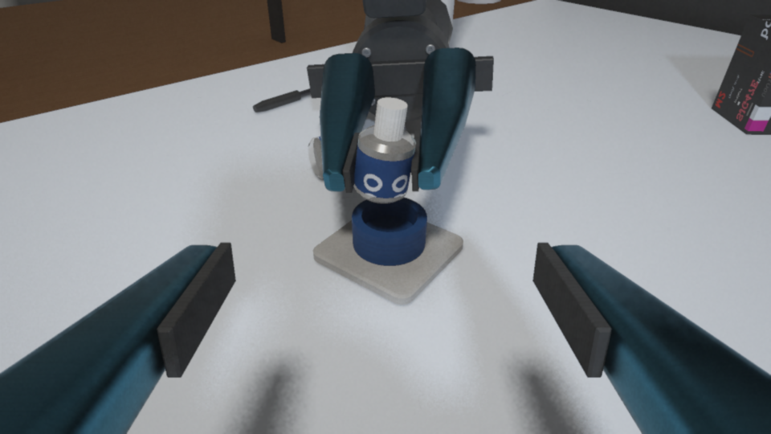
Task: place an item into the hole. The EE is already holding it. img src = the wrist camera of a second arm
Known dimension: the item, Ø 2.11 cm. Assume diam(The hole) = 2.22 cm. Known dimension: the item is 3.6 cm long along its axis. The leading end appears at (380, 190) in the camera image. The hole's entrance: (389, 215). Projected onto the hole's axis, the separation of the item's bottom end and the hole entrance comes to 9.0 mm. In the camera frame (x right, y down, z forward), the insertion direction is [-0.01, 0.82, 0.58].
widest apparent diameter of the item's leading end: 43 px
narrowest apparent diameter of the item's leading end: 23 px
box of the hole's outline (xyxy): [361, 200, 417, 232]
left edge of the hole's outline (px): (361, 215)
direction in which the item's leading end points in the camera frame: [-0.13, 0.81, 0.58]
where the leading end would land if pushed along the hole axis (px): (380, 210)

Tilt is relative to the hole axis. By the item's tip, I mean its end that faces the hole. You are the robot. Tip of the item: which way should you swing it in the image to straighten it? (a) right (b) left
a

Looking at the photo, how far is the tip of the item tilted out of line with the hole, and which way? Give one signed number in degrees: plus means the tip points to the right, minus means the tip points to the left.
-7°

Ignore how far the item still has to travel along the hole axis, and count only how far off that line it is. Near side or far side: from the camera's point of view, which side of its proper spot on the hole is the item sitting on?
Far side

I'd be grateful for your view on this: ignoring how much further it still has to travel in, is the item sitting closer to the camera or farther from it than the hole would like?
farther
